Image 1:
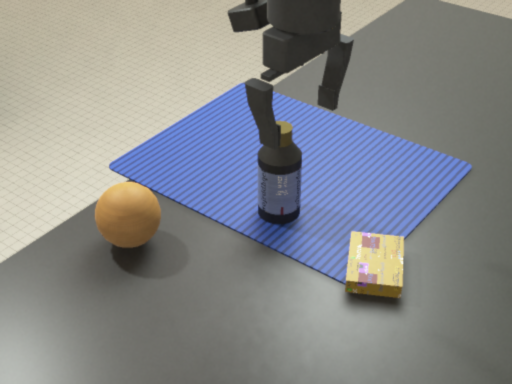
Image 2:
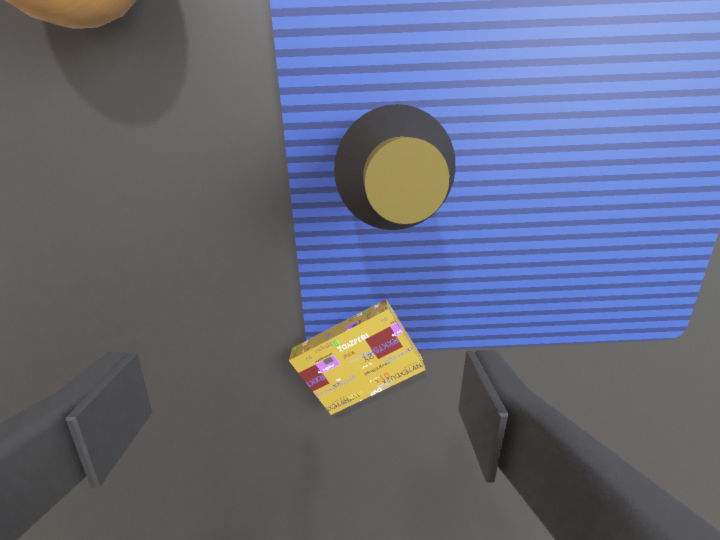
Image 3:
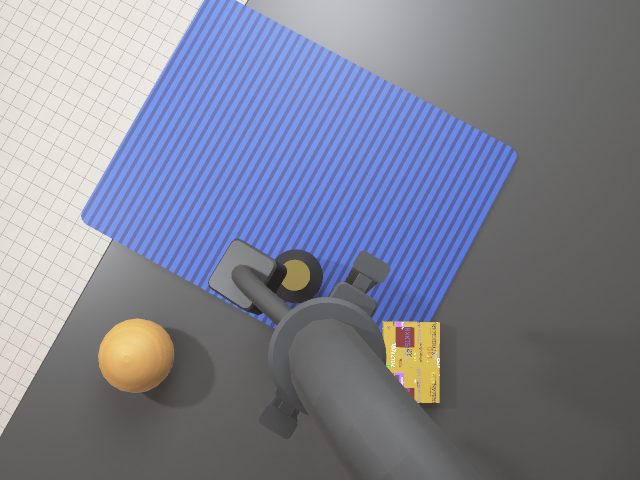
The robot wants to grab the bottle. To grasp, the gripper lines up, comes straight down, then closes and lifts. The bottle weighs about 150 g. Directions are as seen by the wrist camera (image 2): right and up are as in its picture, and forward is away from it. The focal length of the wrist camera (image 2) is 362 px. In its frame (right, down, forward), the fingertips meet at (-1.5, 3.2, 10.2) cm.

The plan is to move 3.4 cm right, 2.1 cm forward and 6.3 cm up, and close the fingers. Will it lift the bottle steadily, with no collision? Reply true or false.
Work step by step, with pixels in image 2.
Open fingertips: (282, 177) and (543, 179)
Their height above the table: 11.6 cm
Way in: clear.
The fingers overlap it by 0.4 cm from their tips.
Width at the pads: 2.7 cm
Once gripped, the pads press on it head-on.
Weight: about 150 g
Center of mass: (387, 164), 0.1 cm horizontally from the middle of where it's gripped
The pads can hold that.
Answer: true

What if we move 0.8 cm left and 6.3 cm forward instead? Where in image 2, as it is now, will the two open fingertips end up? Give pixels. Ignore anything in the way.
(210, 339) and (405, 338)

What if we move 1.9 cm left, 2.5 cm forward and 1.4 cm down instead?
(132, 402) and (386, 400)

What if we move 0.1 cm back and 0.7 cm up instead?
(143, 360) and (462, 358)

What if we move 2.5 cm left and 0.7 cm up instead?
(58, 357) and (375, 355)
